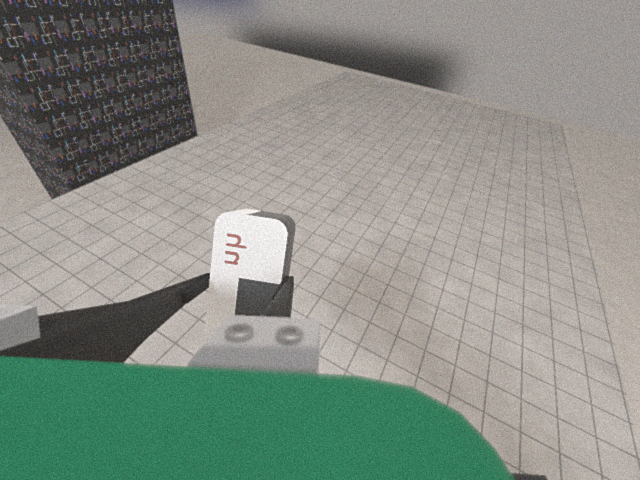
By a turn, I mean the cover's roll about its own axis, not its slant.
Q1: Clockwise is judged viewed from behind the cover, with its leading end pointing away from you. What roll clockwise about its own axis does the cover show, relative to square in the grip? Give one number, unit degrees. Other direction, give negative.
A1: 7

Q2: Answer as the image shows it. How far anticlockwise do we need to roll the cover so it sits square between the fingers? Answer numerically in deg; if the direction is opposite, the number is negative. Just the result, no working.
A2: 7

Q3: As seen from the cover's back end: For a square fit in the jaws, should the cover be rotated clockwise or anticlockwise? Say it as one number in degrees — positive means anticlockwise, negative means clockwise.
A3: 7
